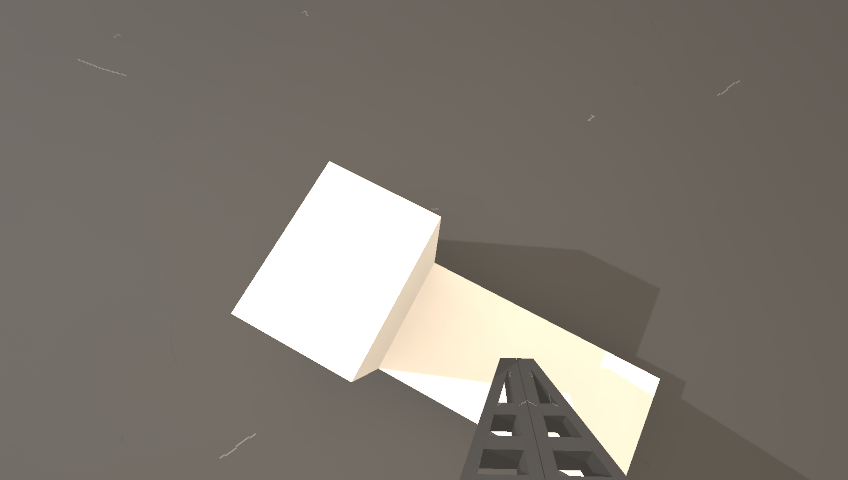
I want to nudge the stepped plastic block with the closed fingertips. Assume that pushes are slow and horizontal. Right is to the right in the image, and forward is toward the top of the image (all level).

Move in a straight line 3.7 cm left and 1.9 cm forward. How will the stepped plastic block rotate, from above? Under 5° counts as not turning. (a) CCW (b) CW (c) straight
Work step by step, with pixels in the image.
The push goes from (515, 364) to (388, 298).
In the image, it goes mostly left.
The center of mass is at (418, 317).
The push's line passes through the center of mass.
Pushing left, through the center of mass, slides it with almost no turn.
Answer: c

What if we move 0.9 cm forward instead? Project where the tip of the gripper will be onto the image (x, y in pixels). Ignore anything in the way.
(513, 331)

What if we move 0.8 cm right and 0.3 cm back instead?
(543, 375)

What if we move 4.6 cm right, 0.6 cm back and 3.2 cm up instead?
(776, 402)

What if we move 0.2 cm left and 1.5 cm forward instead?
(506, 311)

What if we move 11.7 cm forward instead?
(495, 29)

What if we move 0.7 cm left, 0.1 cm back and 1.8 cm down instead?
(483, 366)
